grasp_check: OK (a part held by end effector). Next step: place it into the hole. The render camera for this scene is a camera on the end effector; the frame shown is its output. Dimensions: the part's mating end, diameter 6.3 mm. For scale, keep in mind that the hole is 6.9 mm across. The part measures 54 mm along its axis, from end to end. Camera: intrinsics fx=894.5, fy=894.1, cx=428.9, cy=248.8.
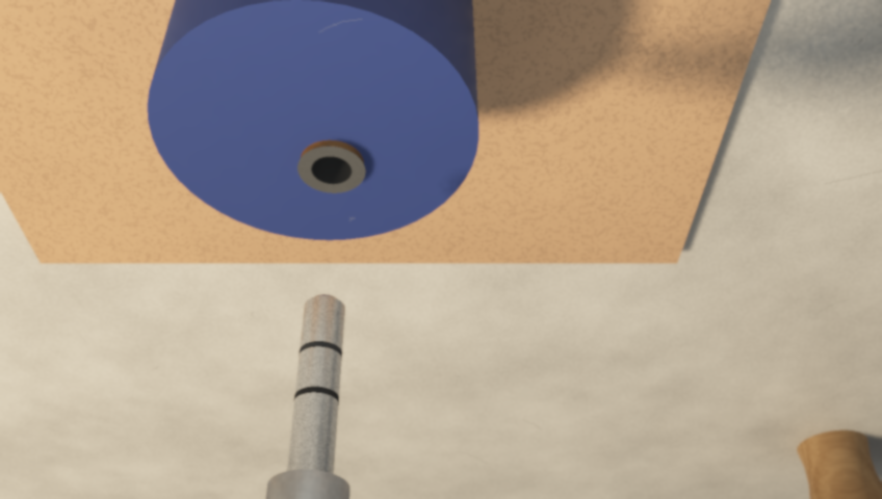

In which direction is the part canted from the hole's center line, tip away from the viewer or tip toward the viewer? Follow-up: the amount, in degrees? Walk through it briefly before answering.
If it were straight, the part would be seen about 55° from end-on
It's seen about 55° from end-on
Its rear end leans 55 - 55 = 0°
Answer: 0°
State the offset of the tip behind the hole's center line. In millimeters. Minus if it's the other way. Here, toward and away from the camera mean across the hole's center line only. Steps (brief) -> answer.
Tip at [325, 302], hole at [331, 170]
Gap along the axis ≈ 25.2 mm
Pushed straight in, it lands at [335, 182]
Its miss has a component of 11.8 px away from the viewer
Scale that way ≈ 4.0 px/mm
Offset = 11.8 / 4.0 = 3.0 mm
Answer: 3.0
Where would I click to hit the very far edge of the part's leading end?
[324, 310]
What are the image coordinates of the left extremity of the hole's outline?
[311, 168]
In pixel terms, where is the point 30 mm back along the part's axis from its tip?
[309, 487]
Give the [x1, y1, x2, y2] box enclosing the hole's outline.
[311, 156, 351, 183]
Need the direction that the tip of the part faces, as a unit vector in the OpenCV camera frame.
[0.00, -0.78, 0.62]
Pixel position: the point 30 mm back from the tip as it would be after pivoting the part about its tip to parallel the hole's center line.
[309, 487]
